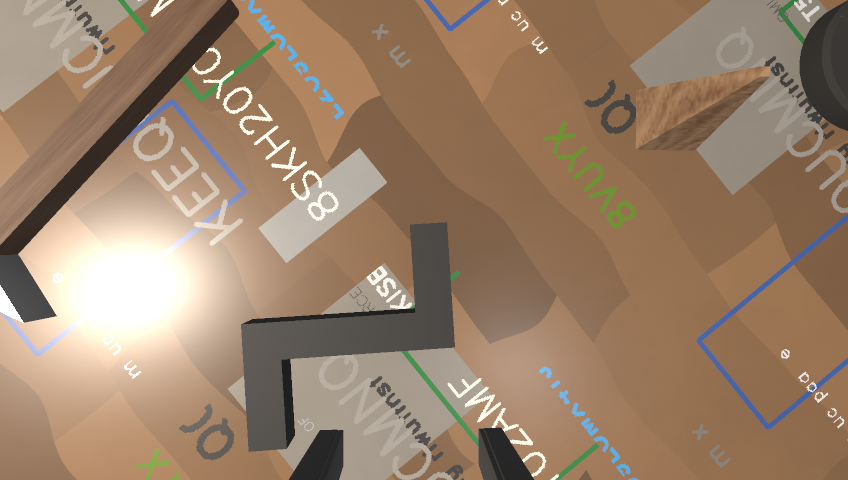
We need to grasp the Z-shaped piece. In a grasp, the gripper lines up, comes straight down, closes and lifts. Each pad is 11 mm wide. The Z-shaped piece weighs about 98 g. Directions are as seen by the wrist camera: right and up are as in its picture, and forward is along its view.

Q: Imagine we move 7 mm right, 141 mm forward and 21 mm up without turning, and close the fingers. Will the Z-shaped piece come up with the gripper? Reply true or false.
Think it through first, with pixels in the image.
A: Open fingertips: (396, 308) and (463, 307)
Their height above the table: 25 mm
Way in: clear.
Between the pads: nothing. They close 5 mm short of it.
Answer: false

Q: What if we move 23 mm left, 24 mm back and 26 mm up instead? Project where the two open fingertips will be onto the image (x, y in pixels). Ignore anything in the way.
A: (231, 383) and (395, 381)

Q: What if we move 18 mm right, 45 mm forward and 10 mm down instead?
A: (408, 422) and (510, 421)
